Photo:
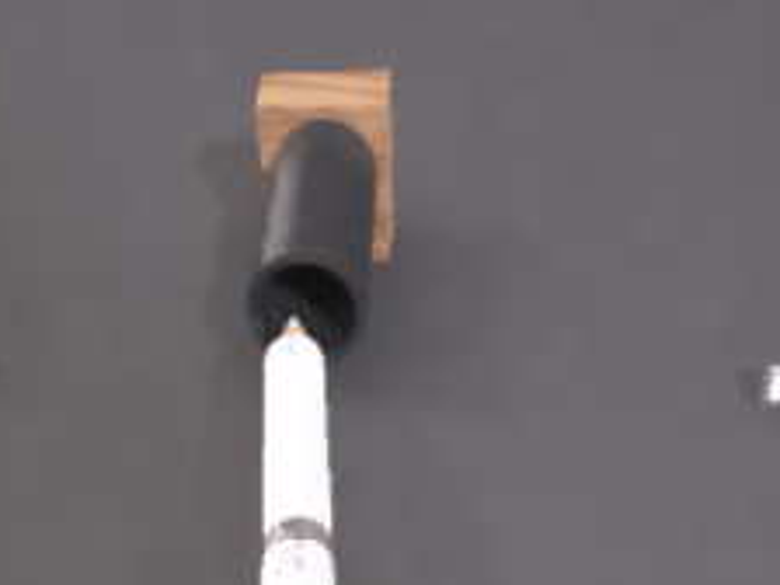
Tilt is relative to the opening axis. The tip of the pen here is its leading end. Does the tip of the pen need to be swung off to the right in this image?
Yes.

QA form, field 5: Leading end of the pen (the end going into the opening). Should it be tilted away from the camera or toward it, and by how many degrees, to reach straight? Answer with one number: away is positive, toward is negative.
-8°

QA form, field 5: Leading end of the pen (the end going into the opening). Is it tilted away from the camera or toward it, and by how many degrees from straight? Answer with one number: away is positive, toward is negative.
8°

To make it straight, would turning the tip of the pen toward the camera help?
Yes

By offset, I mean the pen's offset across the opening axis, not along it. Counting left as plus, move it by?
-1.7 mm

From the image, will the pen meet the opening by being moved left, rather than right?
No
